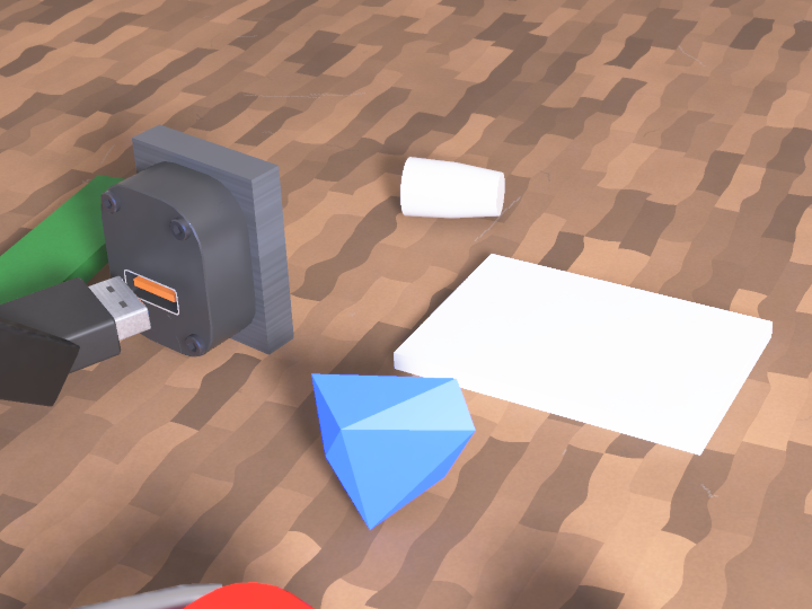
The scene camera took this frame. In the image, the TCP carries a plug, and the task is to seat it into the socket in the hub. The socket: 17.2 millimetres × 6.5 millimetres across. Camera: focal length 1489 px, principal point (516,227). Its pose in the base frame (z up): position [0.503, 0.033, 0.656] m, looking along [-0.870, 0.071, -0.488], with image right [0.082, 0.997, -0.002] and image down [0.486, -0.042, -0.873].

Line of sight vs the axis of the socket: 57°
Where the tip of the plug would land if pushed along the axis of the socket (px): (151,292)
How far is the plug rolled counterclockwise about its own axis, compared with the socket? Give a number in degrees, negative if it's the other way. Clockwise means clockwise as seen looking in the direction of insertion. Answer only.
-2
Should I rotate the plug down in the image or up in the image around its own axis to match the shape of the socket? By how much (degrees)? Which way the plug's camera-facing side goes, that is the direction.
2° up
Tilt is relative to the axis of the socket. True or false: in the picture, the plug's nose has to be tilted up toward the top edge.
True
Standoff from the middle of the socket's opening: 5.2 mm
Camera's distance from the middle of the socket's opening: 36.5 cm
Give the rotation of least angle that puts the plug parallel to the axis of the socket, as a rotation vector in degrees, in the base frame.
[-2, -2, 20]
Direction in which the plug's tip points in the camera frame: [0.82, -0.32, 0.48]
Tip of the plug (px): (135,301)
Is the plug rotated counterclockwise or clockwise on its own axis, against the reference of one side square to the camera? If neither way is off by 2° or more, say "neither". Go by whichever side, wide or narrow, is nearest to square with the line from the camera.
Clockwise
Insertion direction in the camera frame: [0.57, -0.40, 0.72]
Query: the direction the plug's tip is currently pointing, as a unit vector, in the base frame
[-0.51, 0.86, 0.05]
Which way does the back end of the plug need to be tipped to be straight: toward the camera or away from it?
The back end needs to be tipped toward the camera.
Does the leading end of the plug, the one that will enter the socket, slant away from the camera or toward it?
toward
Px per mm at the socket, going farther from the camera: 2.4
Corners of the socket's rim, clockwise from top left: (124,269), (175,291), (178,314), (128,292)
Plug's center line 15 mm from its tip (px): (74,324)
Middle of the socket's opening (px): (151,292)
